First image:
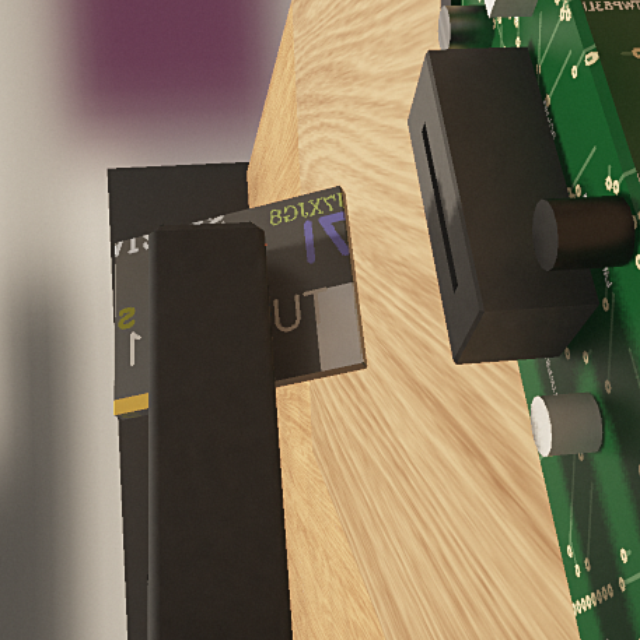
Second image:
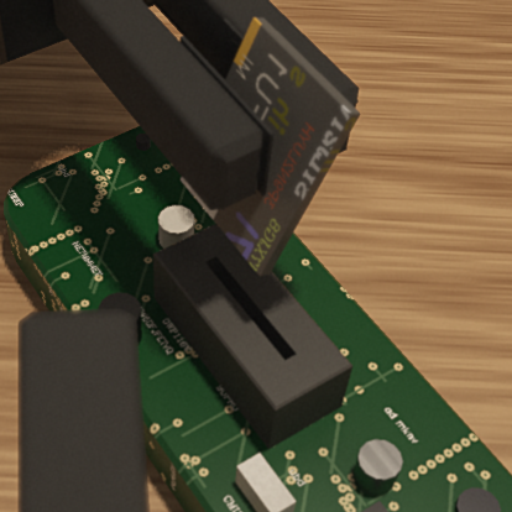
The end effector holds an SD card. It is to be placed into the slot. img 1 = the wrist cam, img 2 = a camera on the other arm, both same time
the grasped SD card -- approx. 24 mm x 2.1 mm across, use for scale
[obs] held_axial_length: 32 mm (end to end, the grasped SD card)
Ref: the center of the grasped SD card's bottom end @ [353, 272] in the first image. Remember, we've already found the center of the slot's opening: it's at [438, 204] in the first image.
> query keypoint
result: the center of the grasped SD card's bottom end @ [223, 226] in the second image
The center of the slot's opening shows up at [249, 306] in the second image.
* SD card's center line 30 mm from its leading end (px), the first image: [131, 324]
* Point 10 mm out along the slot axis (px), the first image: [361, 208]
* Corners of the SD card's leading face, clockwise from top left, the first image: [340, 185], [345, 192], [368, 368], [363, 362]
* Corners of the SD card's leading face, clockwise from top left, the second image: [179, 180], [189, 179], [269, 275], [259, 277]
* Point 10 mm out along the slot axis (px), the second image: [253, 270]
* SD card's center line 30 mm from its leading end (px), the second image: [299, 74]
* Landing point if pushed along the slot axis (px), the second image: [220, 271]
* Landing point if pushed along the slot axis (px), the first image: [451, 266]

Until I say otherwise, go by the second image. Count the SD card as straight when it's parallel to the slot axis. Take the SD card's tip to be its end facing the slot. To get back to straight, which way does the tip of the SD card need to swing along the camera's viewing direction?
Away from the camera

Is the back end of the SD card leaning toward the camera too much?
No

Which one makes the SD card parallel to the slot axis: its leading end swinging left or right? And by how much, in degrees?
Right, 19 degrees

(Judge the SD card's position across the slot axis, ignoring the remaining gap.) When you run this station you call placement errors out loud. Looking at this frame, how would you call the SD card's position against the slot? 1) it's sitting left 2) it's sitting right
1

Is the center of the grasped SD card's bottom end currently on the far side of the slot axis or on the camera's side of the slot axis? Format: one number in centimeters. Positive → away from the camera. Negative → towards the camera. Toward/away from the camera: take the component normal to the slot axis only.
0.7

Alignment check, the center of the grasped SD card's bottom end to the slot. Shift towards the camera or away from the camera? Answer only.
Towards

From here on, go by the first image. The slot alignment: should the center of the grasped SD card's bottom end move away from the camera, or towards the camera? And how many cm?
Away, 0.4 cm

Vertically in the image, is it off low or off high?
Low

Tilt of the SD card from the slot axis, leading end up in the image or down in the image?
Up

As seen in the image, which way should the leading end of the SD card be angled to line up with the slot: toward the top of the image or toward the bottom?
bottom

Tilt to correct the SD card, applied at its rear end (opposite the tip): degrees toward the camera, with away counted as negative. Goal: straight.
21°
